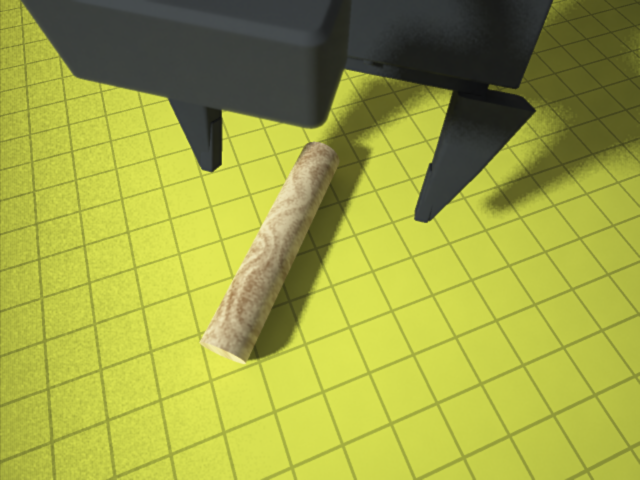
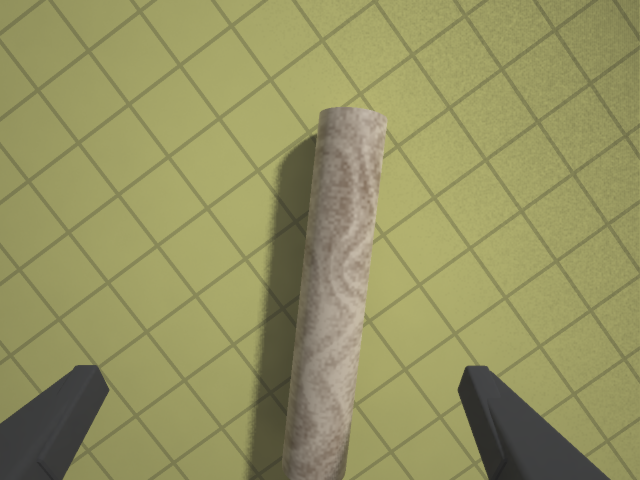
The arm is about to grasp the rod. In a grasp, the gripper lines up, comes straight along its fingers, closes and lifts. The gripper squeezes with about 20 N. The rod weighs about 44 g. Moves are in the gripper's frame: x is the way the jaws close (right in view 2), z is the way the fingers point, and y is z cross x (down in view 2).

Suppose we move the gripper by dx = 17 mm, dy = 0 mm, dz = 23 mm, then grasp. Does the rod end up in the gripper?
No.
